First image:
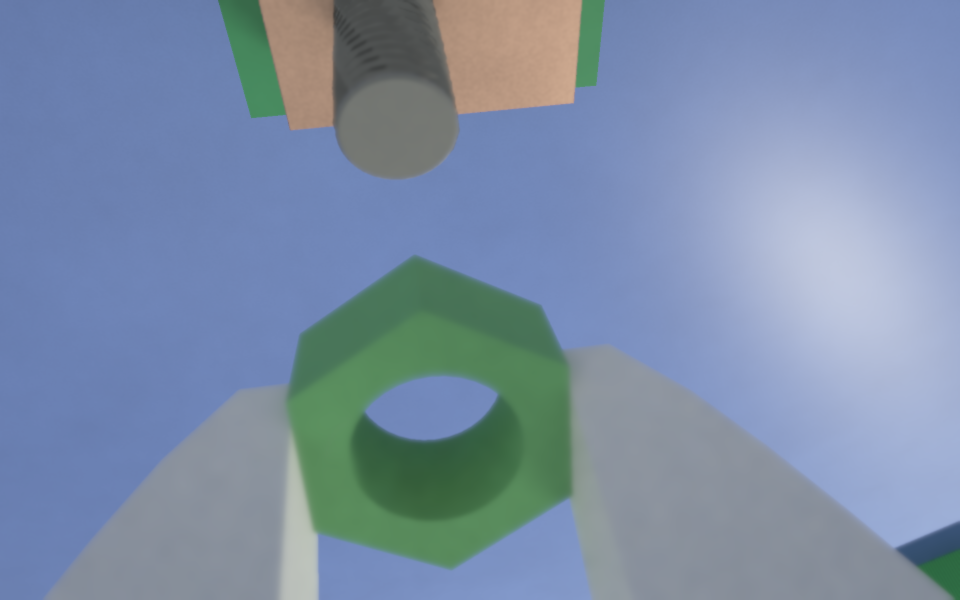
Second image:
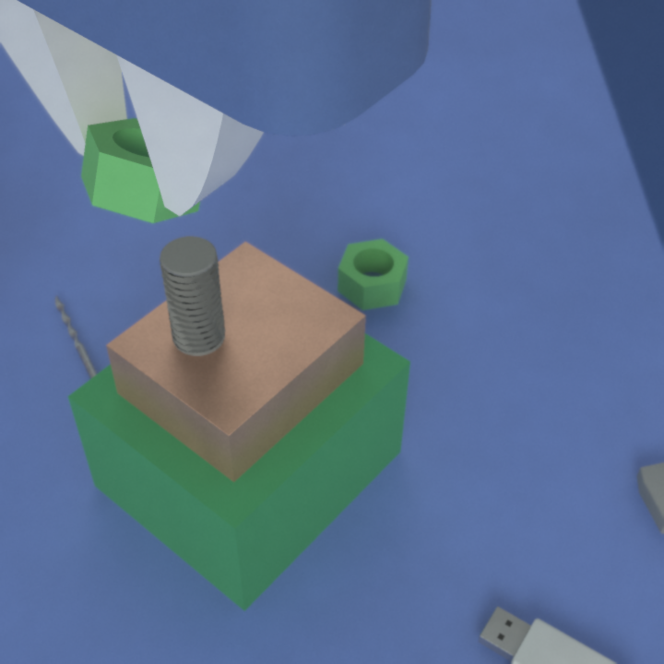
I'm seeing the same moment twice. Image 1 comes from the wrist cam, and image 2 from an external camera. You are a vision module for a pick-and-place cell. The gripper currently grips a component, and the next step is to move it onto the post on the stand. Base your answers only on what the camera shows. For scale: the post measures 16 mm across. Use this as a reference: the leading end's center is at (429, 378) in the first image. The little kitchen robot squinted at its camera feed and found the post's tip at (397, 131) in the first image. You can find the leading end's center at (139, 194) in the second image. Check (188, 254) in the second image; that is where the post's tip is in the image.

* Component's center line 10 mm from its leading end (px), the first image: (435, 429)
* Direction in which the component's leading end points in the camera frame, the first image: [-0.12, -0.41, 0.90]
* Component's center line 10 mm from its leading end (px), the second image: (145, 157)
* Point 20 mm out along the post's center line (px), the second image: (180, 197)
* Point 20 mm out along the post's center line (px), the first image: (409, 237)
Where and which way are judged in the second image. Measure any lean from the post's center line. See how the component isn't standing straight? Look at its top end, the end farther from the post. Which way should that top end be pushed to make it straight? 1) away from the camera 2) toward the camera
2
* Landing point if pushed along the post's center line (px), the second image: (154, 280)
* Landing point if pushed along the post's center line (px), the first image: (409, 211)
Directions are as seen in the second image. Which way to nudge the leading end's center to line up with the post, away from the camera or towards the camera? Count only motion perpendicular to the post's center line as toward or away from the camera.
Away
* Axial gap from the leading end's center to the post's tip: 29 mm
